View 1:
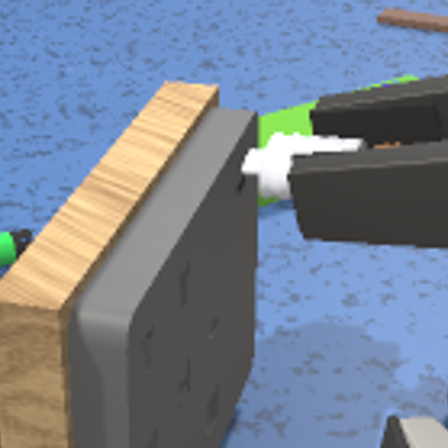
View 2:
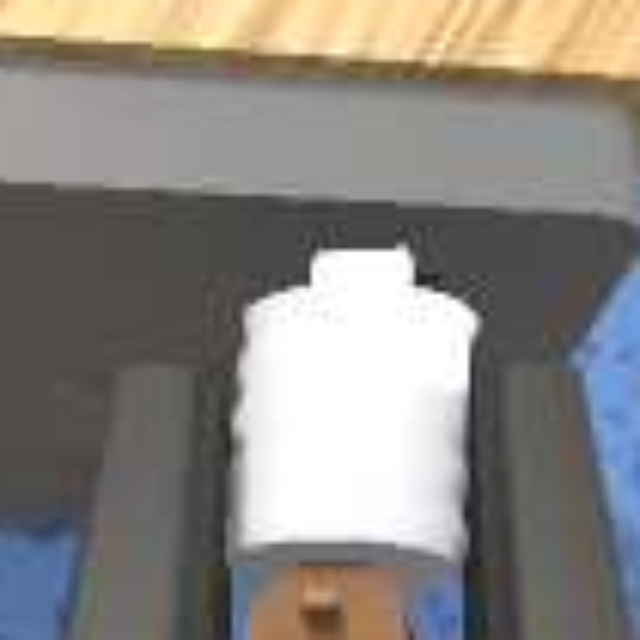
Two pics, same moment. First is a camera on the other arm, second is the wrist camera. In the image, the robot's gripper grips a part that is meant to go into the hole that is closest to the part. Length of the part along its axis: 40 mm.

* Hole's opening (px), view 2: (389, 280)
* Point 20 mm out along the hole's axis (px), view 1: (323, 195)
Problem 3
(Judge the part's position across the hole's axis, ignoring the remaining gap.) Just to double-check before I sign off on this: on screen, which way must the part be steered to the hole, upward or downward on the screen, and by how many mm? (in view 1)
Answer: Downward, 6 mm
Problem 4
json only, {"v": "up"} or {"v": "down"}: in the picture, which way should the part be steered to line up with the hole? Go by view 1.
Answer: {"v": "down"}
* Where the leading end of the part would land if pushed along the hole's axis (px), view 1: (237, 162)
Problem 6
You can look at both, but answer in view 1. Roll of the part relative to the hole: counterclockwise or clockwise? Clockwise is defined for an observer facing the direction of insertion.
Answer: Counterclockwise
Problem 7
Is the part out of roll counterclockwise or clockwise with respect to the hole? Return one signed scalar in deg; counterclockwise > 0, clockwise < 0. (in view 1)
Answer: 17.8
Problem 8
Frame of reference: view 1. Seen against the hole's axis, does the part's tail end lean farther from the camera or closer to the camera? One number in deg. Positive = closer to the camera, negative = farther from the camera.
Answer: 7.3
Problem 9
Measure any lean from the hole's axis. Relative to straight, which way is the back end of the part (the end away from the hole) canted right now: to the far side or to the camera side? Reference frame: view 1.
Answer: Camera side
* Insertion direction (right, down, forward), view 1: [-0.92, -0.09, 0.39]
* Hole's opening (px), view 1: (240, 186)
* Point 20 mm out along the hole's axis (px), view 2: (397, 504)
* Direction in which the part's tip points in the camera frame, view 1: [-0.86, -0.06, 0.50]
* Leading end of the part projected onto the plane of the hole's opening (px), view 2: (363, 233)
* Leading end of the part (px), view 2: (364, 255)
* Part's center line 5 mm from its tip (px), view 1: (266, 164)
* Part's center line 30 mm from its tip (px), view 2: (337, 611)
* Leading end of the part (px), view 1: (245, 163)
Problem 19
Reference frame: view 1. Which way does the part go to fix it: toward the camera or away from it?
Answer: Away from the camera, 7 mm.
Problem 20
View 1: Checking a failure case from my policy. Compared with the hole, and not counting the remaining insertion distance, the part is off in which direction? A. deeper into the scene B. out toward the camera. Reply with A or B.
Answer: B
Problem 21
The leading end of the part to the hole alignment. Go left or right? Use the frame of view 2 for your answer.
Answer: Right
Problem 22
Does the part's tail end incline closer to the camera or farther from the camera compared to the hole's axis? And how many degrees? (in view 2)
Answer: Closer, 5.4°
